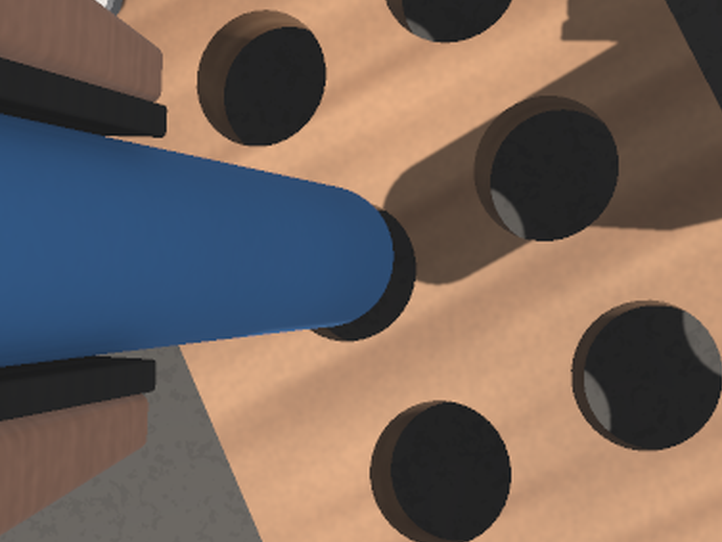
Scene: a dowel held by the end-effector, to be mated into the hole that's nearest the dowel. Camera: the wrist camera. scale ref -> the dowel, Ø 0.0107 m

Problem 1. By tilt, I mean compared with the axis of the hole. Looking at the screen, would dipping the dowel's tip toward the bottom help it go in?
Yes

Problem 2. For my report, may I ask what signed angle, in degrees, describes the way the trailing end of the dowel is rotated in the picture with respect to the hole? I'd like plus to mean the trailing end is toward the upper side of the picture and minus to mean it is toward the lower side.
-3.5°

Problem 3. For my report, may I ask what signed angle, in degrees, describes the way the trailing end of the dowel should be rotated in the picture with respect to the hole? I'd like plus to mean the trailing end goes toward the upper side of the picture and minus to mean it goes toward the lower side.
+3.5°

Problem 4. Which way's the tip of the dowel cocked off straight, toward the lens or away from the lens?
Away

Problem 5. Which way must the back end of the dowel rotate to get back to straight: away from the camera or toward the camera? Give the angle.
Away from the camera, 4.7°

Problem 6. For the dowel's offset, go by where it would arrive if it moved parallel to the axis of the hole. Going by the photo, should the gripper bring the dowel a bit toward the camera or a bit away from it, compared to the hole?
A bit away from the camera, 3.2 mm.

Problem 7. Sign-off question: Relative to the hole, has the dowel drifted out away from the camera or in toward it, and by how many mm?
In toward the camera, 3.2 mm
